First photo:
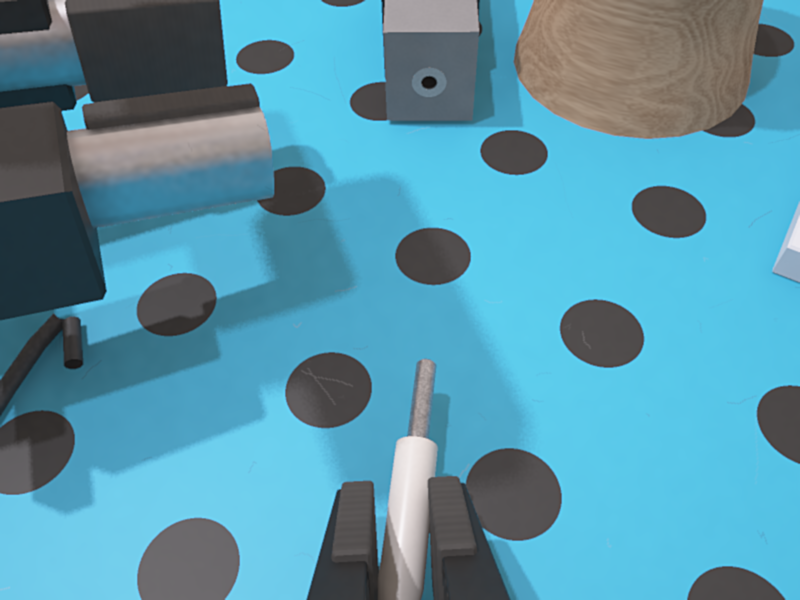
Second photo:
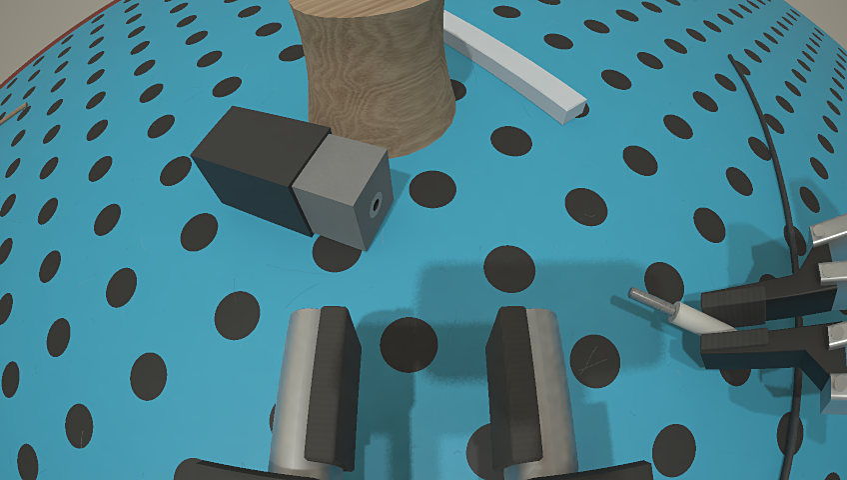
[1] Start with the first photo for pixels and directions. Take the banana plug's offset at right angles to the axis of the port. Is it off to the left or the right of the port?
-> left
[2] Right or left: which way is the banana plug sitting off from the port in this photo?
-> left
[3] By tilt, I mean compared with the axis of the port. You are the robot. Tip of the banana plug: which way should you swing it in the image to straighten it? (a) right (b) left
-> b
